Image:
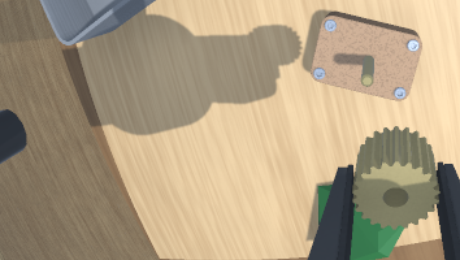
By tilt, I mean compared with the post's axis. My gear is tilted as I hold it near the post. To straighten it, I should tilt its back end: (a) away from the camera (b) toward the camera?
b
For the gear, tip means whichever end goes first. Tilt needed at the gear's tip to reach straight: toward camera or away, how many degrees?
Away, 4°
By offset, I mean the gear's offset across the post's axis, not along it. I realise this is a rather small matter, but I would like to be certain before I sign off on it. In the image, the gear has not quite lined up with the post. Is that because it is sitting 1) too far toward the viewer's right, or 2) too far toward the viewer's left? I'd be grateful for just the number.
1
